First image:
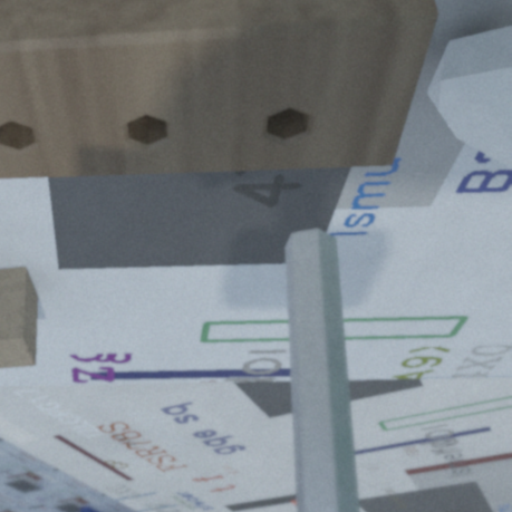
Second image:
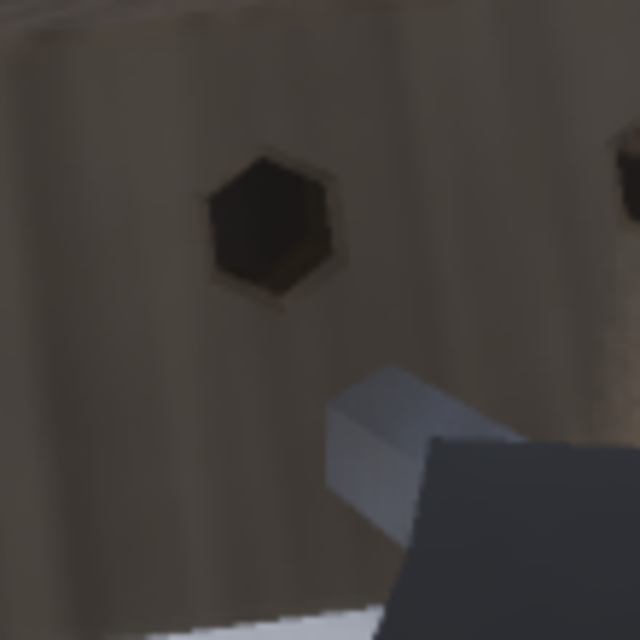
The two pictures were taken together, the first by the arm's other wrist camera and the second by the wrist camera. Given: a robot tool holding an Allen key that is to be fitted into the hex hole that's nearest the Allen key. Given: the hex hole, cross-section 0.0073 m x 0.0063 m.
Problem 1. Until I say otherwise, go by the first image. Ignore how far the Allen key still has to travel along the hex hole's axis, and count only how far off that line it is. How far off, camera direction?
5.7 mm too close to the camera.
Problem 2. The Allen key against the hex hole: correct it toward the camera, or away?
away
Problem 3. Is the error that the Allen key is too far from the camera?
No
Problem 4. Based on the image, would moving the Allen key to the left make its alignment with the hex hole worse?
No
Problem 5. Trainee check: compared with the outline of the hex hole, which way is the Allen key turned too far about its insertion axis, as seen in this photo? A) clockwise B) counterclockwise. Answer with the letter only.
A
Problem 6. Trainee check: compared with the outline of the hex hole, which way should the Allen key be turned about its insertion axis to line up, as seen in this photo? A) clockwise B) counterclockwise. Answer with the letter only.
B
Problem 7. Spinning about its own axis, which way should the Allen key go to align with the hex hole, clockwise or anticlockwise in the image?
It should go anticlockwise.
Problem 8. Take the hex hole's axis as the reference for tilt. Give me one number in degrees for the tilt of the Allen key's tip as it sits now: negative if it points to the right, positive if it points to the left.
-3°
